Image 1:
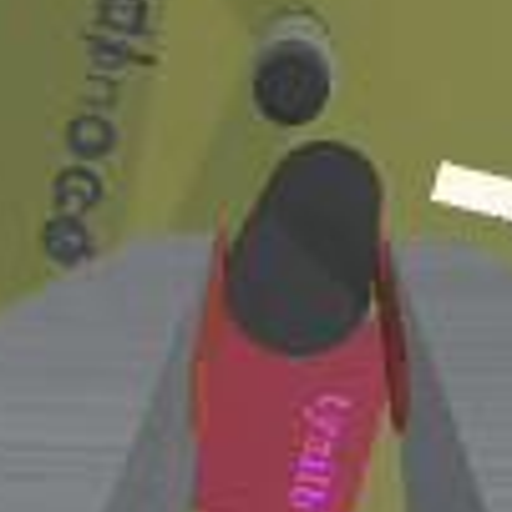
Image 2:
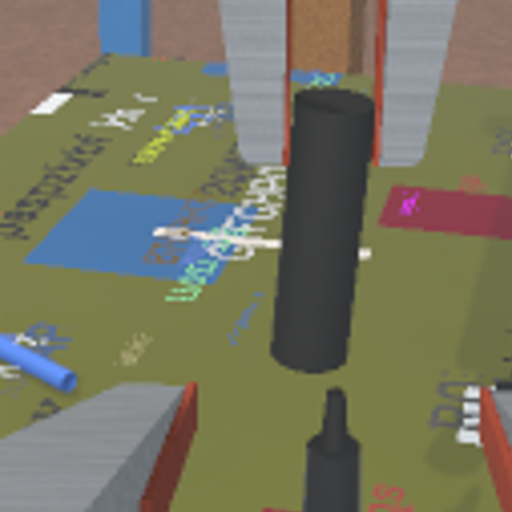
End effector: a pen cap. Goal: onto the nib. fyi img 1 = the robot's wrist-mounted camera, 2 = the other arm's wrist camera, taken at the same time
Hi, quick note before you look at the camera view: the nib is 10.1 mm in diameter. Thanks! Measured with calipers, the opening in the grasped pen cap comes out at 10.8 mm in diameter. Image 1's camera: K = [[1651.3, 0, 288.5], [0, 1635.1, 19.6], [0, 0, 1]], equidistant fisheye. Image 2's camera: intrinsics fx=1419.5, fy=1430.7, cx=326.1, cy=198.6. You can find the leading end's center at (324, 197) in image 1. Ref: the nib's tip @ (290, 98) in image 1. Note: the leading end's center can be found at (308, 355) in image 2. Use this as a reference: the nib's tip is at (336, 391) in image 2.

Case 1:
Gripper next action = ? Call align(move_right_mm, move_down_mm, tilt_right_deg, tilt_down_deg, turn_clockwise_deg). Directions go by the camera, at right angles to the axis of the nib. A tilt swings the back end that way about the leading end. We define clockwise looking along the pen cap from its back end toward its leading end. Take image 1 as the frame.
align(-4.0, -11.5, 4, 0, 0)
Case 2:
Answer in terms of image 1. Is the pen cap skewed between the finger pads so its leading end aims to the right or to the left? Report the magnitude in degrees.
3.6 degrees right
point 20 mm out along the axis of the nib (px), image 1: (288, 119)
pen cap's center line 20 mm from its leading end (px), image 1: (314, 229)
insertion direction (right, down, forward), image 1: [0.01, -0.06, 1.00]
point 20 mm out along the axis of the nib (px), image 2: (340, 281)
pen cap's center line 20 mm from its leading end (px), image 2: (319, 249)
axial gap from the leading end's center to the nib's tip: 0.6 mm
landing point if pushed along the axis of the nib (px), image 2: (308, 358)
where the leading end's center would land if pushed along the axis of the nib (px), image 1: (324, 196)
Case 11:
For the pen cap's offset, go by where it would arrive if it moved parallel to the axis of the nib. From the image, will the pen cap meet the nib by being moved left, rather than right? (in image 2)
No
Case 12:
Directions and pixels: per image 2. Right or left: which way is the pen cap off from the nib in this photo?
It's off to the left.
